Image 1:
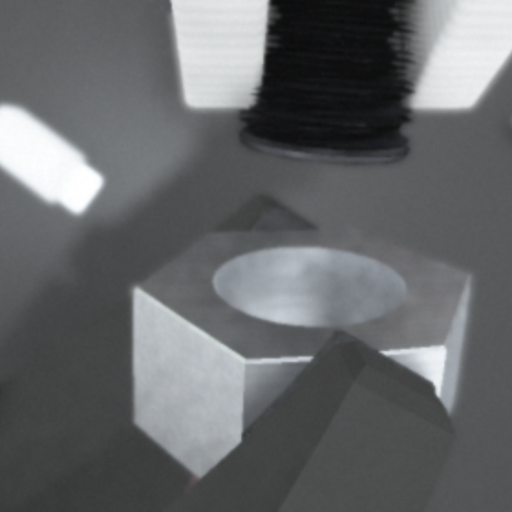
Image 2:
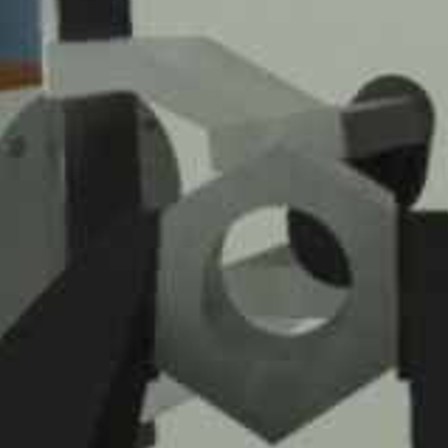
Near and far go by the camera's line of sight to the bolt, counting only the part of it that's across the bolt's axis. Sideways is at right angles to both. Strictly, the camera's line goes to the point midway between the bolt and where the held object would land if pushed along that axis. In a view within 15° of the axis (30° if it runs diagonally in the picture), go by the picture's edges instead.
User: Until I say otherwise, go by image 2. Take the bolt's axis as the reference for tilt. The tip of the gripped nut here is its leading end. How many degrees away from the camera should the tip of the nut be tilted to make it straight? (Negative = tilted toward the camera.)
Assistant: -5°
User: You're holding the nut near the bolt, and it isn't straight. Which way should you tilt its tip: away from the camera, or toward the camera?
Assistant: toward
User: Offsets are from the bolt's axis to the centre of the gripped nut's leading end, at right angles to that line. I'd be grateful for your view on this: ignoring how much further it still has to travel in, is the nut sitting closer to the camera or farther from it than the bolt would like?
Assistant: farther
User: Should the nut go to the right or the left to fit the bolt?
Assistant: It should go to the right.
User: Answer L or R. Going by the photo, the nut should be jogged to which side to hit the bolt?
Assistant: R
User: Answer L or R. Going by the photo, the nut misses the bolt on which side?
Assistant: L
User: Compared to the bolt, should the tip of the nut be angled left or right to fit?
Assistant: Right.
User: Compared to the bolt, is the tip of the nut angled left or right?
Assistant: Left.
